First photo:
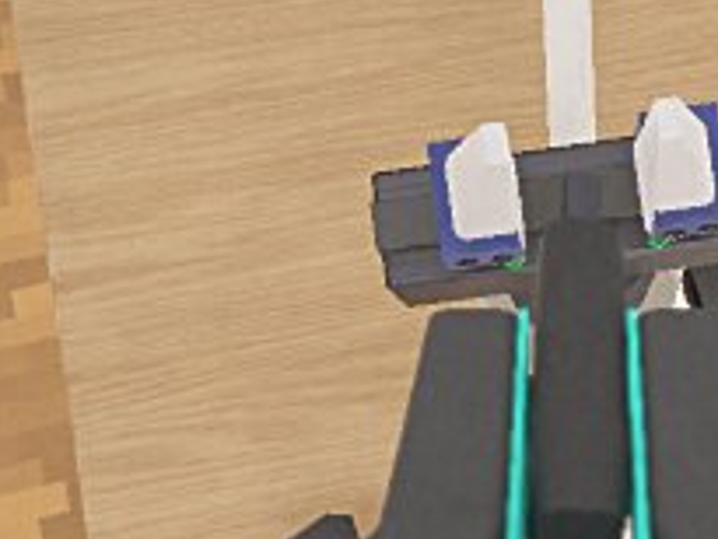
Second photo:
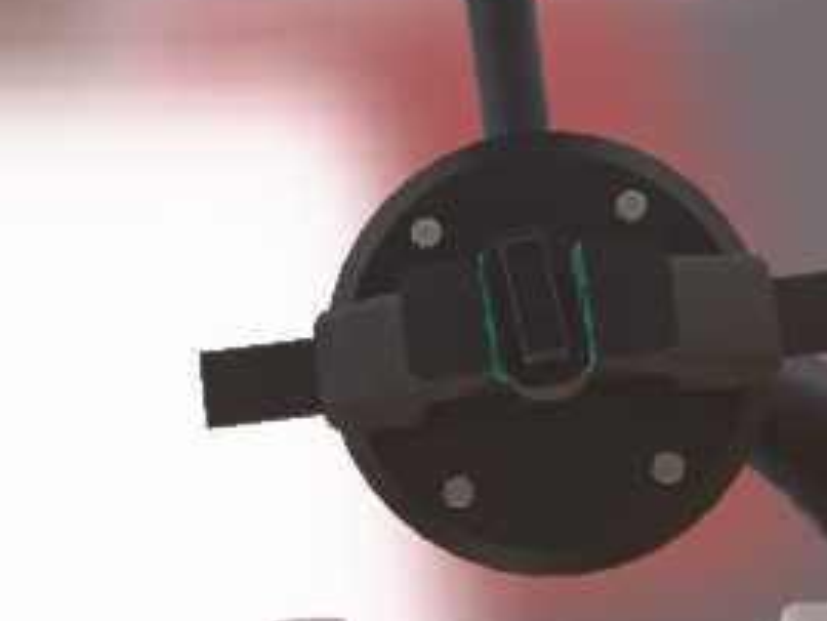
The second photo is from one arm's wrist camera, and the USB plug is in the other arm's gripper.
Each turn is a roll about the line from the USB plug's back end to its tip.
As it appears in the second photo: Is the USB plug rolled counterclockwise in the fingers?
Yes
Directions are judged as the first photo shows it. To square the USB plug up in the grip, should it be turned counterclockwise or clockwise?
Counterclockwise
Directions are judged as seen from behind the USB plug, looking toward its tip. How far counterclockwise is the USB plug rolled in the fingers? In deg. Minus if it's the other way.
-5.0
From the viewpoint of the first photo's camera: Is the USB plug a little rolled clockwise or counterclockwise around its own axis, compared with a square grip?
Clockwise
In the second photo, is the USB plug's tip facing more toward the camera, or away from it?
Toward
